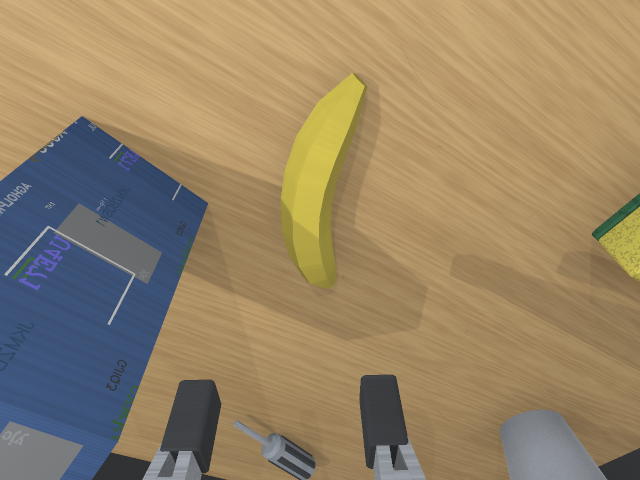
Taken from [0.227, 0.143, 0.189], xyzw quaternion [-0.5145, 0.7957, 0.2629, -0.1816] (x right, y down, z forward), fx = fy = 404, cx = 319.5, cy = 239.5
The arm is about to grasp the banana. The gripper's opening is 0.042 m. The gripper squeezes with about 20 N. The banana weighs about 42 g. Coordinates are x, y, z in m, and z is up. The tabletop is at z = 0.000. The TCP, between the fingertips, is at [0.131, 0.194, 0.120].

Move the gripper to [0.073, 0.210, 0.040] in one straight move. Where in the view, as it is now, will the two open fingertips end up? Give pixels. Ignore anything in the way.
[279, 320] and [356, 318]

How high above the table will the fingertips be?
0.040 m

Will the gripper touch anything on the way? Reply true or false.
false

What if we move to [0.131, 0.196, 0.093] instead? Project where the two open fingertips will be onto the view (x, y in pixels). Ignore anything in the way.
[228, 323] and [347, 320]
